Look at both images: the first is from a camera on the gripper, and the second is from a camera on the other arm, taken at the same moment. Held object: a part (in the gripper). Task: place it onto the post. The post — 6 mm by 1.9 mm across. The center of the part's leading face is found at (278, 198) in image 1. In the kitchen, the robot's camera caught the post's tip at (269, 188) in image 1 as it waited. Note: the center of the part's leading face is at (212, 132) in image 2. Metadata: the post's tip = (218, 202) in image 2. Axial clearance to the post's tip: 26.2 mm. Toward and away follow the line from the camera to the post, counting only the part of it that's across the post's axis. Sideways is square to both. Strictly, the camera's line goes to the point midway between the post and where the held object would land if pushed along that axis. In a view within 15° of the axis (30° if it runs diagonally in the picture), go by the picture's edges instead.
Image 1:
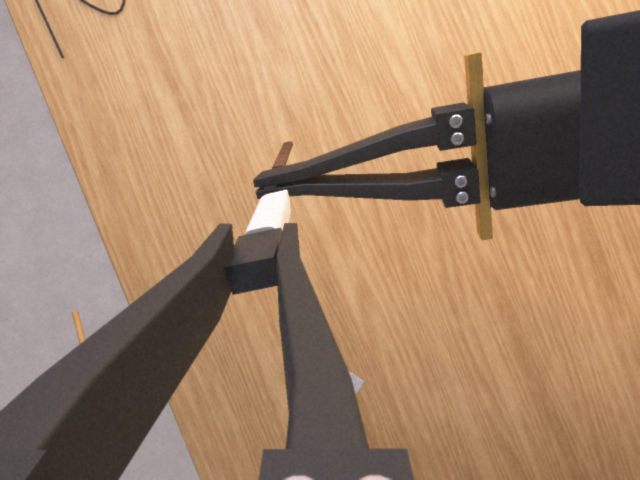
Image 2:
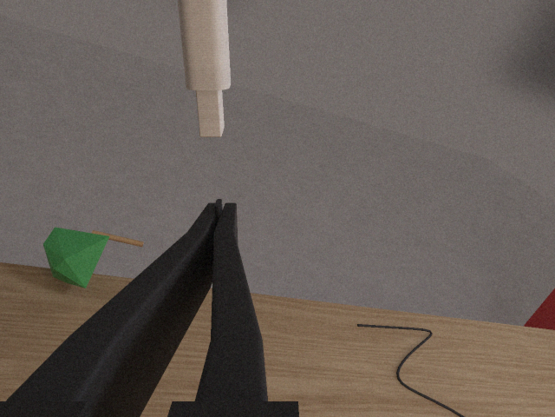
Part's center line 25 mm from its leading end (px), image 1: (272, 215)
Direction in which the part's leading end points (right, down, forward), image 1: [0.00, -0.35, 0.94]
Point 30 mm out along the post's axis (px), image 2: (211, 113)
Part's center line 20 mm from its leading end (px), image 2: (207, 59)
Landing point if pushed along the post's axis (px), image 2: (218, 212)
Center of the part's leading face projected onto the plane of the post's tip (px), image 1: (282, 184)

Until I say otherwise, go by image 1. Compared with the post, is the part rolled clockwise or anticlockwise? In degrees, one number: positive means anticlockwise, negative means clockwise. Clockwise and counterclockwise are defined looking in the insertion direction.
2.1

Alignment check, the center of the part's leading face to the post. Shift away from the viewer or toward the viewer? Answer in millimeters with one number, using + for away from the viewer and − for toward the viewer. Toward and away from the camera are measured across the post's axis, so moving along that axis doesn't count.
4.5

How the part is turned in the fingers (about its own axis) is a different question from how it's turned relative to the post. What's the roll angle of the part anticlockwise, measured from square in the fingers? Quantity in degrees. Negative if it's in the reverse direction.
12.3

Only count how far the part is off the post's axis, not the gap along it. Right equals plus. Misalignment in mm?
5.4 mm

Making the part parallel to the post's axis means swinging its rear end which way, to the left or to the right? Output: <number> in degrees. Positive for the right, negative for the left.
0.0
